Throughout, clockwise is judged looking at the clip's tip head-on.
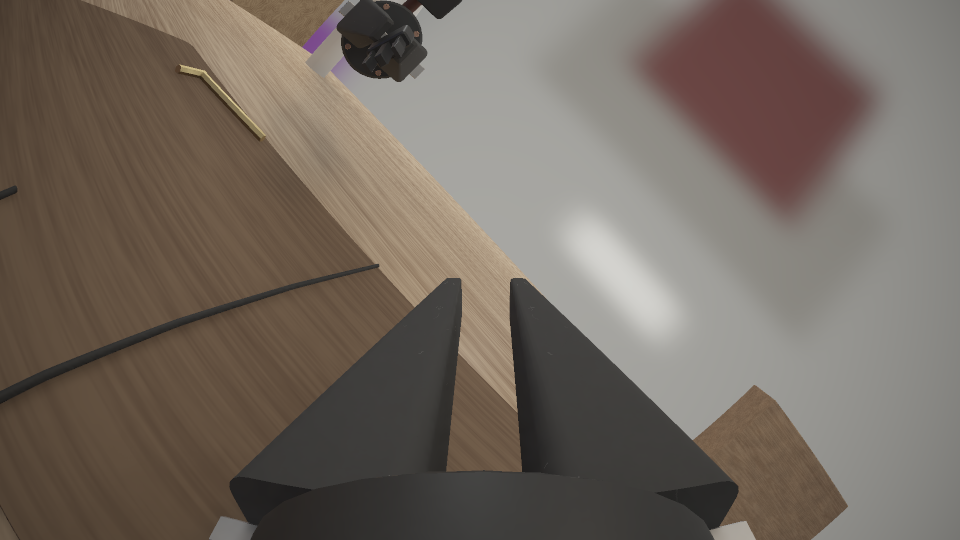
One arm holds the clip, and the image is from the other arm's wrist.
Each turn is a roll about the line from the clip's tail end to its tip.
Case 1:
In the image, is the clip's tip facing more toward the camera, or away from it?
Toward
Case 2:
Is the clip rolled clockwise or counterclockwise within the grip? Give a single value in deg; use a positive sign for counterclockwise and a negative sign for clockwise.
-16
